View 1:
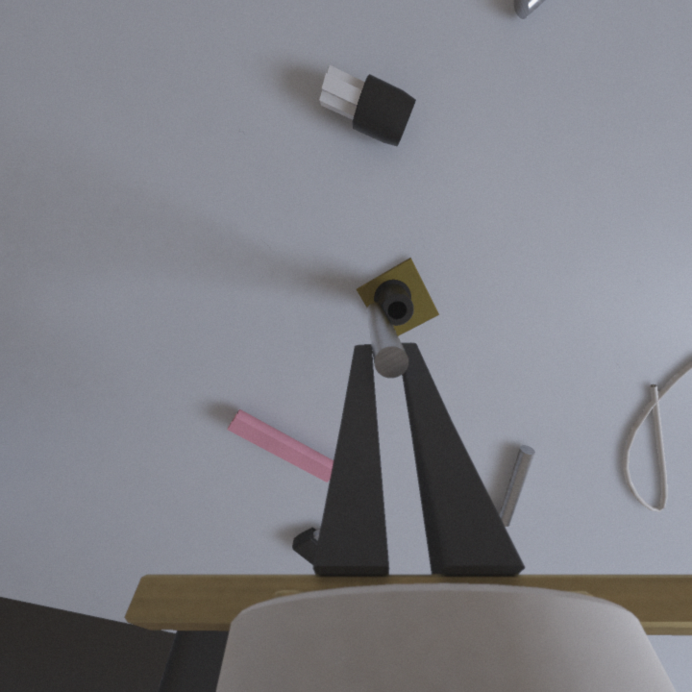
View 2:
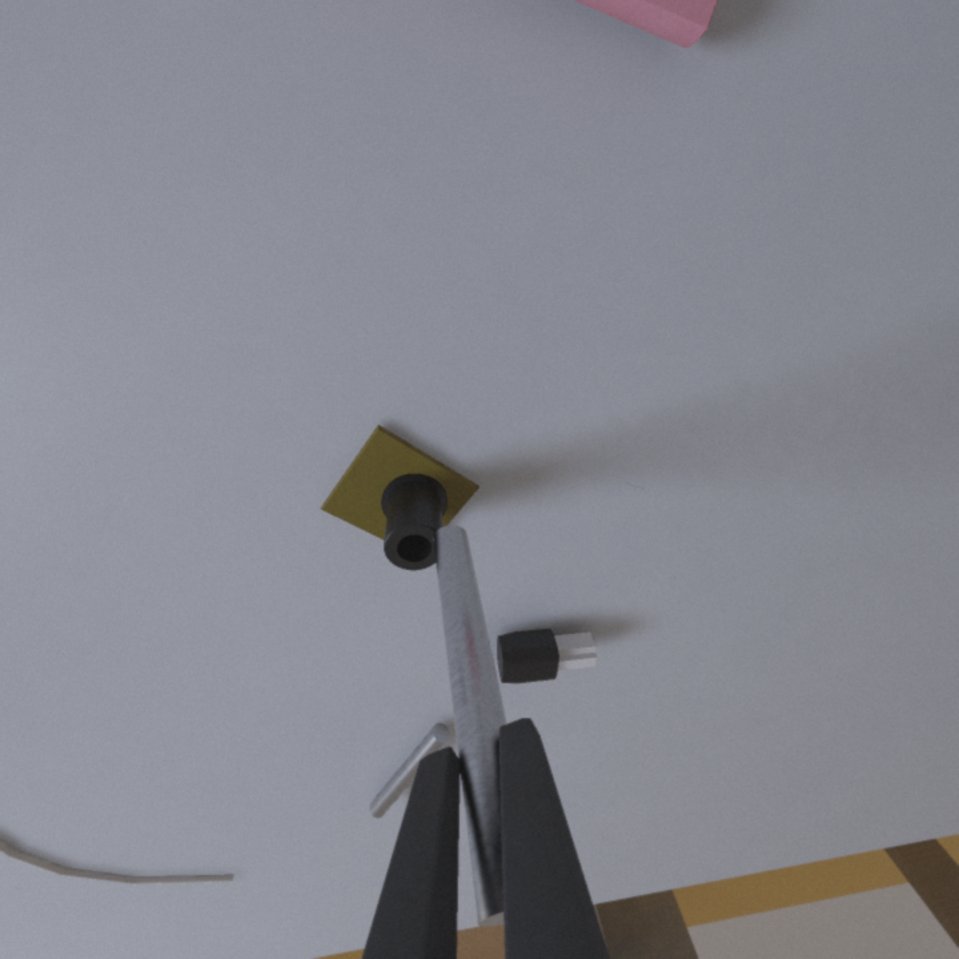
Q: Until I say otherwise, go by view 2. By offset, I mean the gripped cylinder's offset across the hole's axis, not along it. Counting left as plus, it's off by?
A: -9.0 mm
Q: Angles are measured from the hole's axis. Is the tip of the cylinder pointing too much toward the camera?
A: Yes
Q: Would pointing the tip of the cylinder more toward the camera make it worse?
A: Yes
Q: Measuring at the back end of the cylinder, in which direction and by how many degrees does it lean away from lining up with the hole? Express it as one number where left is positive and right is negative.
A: -3°
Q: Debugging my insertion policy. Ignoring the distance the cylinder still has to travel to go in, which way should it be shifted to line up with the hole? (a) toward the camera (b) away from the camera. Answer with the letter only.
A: b
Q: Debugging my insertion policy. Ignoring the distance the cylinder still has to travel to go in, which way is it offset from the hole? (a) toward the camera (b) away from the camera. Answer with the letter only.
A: a
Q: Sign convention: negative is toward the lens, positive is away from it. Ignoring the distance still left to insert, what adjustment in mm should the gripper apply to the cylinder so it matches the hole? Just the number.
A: 3.9
